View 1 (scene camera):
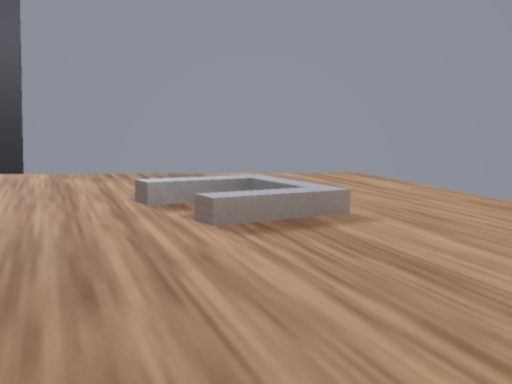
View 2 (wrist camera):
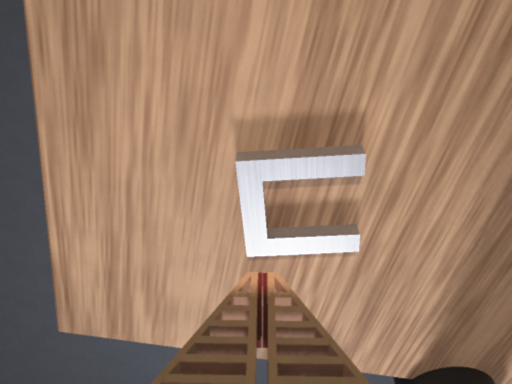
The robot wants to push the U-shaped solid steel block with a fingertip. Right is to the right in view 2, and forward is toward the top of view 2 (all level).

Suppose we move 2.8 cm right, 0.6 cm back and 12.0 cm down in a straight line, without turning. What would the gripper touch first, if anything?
Nothing
